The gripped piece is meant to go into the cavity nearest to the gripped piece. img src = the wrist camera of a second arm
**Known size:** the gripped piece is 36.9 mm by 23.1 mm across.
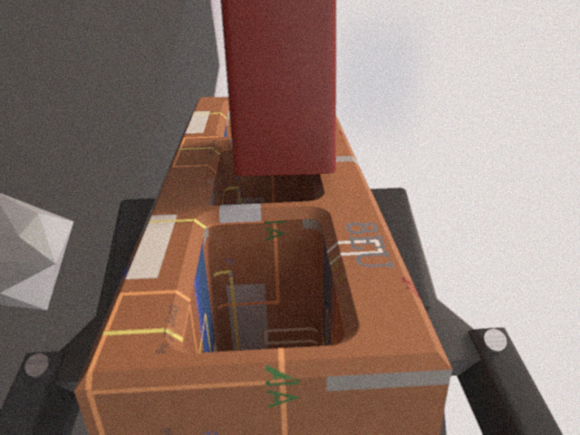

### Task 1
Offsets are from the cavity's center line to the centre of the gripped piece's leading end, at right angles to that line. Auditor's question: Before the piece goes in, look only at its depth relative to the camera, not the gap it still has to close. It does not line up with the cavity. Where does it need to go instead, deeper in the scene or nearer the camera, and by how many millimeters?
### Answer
Nearer the camera, 3 mm
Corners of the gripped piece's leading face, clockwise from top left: (248, 137), (327, 135), (336, 173), (232, 176)
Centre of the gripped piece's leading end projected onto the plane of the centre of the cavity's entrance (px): (286, 161)
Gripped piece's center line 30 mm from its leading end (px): (281, 27)
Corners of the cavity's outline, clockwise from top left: (220, 142), (304, 138), (317, 197), (207, 201)
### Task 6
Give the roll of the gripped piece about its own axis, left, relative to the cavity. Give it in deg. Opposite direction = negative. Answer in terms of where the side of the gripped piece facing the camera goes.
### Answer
4
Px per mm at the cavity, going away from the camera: 1.5
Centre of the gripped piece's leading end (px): (286, 153)
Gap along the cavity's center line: 2 mm
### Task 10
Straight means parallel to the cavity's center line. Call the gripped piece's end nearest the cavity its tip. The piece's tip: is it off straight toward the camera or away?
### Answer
Toward, by 6°.
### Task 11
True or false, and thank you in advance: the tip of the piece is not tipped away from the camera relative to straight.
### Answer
True
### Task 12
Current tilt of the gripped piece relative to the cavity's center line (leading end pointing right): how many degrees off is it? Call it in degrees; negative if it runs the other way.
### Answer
0
